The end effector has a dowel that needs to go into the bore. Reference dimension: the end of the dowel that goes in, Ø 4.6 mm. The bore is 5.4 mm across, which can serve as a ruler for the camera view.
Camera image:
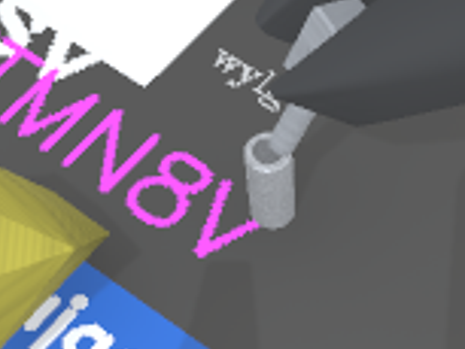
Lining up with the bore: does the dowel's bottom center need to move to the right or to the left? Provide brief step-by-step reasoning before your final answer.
Bottom at (280,145), bore at (267,150)
Gap along the axis ≈ 1.1 mm
Pushed straight in, it lands at (281,149)
Its miss has a component of 13.3 px to the right
Scale that way ≈ 5.86 px/mm
Offset = 13.3 / 5.86 = 2.3 mm
So: left
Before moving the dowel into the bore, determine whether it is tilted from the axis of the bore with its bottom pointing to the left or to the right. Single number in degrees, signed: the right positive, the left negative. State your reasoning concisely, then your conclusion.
Bottom at (280,145)
10 mm back along its center line: (301,110)
If it were straight, that would be at (278,111)
The difference has a component of 22.6 px to the right
At about 6.13 px/mm, that's 22.6 / 6.13 = 3.7 mm
Its tail end leans asin(3.7 / 10) = 22° that way, so its bottom points to the left
So: -22
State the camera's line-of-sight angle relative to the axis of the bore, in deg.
34
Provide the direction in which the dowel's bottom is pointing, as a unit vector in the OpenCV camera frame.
[-0.35, 0.53, 0.77]
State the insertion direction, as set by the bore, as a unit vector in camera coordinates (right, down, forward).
[0.01, 0.50, 0.87]
